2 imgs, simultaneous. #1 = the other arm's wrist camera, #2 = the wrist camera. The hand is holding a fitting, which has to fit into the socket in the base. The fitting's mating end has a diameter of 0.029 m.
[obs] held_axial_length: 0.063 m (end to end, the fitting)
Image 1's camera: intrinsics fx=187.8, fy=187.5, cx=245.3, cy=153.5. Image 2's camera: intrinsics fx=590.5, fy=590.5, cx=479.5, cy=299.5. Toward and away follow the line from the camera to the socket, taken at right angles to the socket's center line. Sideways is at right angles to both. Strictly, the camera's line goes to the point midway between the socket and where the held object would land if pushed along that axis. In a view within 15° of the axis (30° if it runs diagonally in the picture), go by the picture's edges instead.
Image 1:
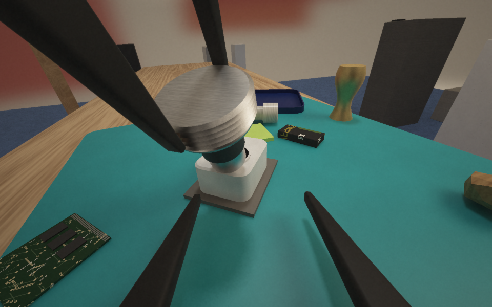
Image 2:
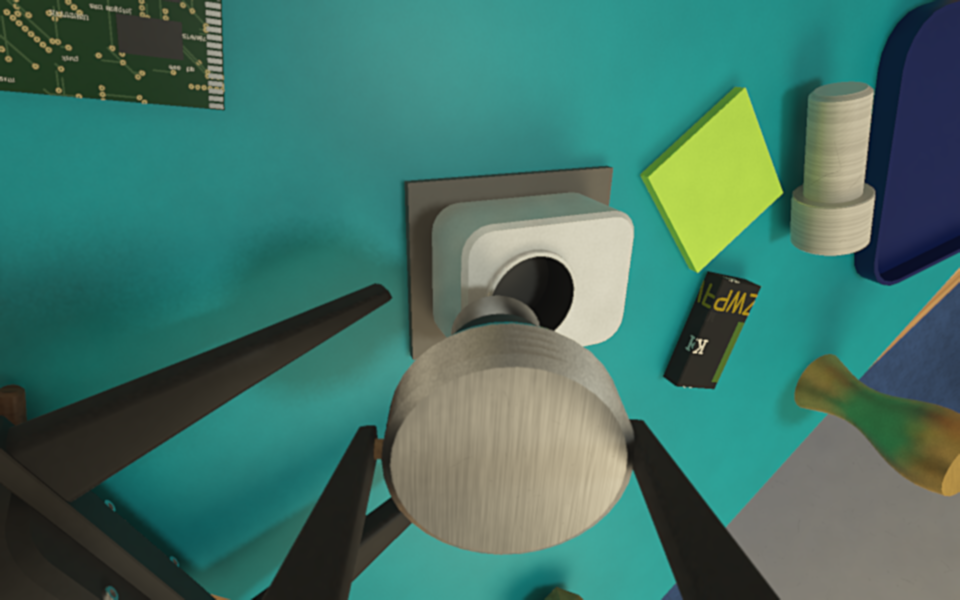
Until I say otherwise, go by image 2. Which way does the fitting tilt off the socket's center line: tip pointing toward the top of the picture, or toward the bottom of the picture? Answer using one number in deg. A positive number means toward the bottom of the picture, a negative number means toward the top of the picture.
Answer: -16
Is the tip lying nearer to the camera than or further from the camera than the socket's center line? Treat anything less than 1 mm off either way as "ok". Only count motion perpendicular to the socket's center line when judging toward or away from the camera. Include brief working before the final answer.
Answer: Image 2: tip at (495, 334), socket at (533, 301)
Image 1: tip at (228, 158), socket at (230, 153)
Let g be the gap along the axis, d the offset away from image 2's camera, and s the offset downward in image 2
s ≈ 16.4 mm
In image 2 it looks -2.7 mm out along the axis: 0.61 g + 0.79 d - 0.05 s = -2.7
In image 1 it looks -2.2 mm across the axis (right is positive): 0.96 d + 0.28 s = -2.2
Solving: g = 6.1 mm, d = -7.1 mm
Answer: nearer
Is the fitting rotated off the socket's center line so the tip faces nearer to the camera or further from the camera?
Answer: further
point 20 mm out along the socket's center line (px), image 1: (228, 133)
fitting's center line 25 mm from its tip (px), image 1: (220, 138)
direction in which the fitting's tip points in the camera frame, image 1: [0.16, 0.59, 0.79]
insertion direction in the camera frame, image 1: [0.04, 0.85, 0.52]
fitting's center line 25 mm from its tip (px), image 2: (499, 376)
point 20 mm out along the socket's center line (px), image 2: (564, 326)
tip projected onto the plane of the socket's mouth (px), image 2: (487, 326)
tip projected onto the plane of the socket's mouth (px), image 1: (229, 164)
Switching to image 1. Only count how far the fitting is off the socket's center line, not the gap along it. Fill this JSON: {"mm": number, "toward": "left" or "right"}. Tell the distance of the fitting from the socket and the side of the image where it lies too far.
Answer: {"mm": 2.4, "toward": "left"}
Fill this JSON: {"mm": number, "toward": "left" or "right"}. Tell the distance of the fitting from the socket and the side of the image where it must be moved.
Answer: {"mm": 2.4, "toward": "right"}
